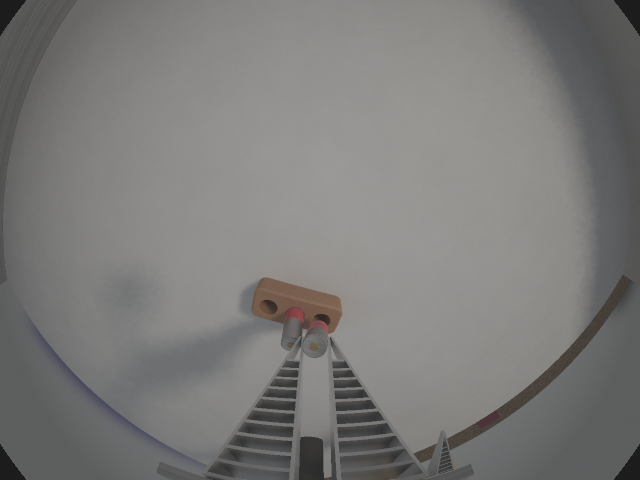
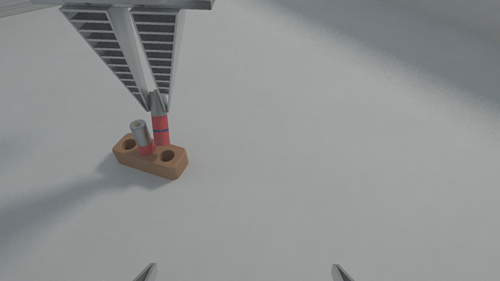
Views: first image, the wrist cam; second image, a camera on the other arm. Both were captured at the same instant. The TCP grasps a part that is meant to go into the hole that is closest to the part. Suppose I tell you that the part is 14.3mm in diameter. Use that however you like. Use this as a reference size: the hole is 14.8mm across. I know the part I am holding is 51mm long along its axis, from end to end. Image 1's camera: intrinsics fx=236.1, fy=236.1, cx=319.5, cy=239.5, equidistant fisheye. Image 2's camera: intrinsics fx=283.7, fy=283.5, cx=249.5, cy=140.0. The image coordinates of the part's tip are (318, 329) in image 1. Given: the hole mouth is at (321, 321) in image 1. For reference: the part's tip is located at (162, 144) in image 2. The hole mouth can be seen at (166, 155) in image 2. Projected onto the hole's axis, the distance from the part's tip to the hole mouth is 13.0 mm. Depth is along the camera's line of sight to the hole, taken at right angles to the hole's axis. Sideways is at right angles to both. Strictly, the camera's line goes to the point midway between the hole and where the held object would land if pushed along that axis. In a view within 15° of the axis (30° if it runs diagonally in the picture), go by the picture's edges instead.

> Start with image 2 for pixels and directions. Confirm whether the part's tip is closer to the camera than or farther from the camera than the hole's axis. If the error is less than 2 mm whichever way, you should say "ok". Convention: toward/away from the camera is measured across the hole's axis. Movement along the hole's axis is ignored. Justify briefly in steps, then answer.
Image 2: tip at (162, 144), hole at (166, 155)
Image 1: tip at (318, 329), hole at (321, 321)
Let g be the gap along the axis, d the offset away from image 2's camera, and s the offset to the right in image 2
s ≈ -0.5 mm
In image 2 it looks 11.3 mm out along the axis: 0.69 g + 0.72 d = 11.3
In image 1 it looks 6.2 mm out along the axis: 0.64 g - 0.69 d - 0.34 s = 6.2
Solving: g = 13.0 mm, d = 3.3 mm
Final answer: Farther

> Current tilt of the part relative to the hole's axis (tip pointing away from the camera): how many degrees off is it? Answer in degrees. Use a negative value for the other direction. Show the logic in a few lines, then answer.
If it were straight, the part would be seen about 46° from end-on
It's seen about 75° from end-on
Its back end leans 75 - 46 = 29° farther from the camera, so its tip points closer to the camera
Final answer: -29

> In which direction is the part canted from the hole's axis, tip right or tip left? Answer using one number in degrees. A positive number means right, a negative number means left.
-11
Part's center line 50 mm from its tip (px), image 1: (314, 346)
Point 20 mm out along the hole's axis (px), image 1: (321, 337)
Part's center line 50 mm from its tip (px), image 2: (156, 90)
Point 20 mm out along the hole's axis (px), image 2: (162, 141)
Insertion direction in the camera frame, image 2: [0.00, 0.70, 0.72]
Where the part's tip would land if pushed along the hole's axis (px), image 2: (165, 153)
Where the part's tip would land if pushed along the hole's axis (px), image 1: (318, 318)

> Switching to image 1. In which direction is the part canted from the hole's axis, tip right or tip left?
Right

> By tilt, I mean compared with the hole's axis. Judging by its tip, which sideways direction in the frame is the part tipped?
Right
